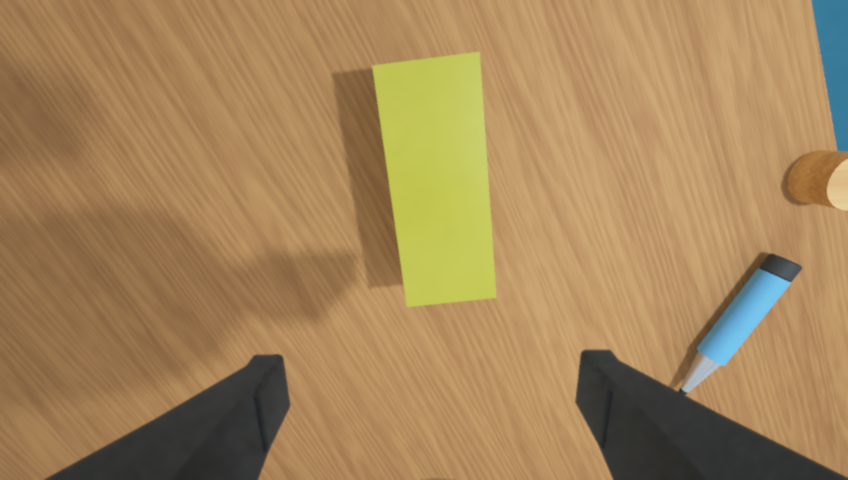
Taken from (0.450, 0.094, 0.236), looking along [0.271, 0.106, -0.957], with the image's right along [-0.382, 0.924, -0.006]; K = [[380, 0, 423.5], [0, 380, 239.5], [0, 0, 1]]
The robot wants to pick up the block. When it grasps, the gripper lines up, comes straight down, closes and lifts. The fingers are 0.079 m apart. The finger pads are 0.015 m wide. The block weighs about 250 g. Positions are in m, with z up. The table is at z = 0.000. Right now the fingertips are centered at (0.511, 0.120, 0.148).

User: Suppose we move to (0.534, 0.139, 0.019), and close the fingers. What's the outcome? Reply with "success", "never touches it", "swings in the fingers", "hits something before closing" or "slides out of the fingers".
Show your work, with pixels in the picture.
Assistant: Open fingertips: (378, 287) and (505, 284)
Their height above the table: 0.019 m
Way in: clear.
The fingers overlap it by 0.026 m from their tips.
Width at the pads: 0.049 m
Once gripped, the pads press on it head-on.
Weight: about 250 g
Center of mass: (438, 185), 0.061 m horizontally from the middle of where it's gripped
The pads can hold that.
Answer: success

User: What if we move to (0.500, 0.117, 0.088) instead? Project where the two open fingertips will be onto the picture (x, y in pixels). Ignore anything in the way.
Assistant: (336, 265) and (527, 261)

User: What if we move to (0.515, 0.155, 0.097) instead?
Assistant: (406, 338) and (597, 335)
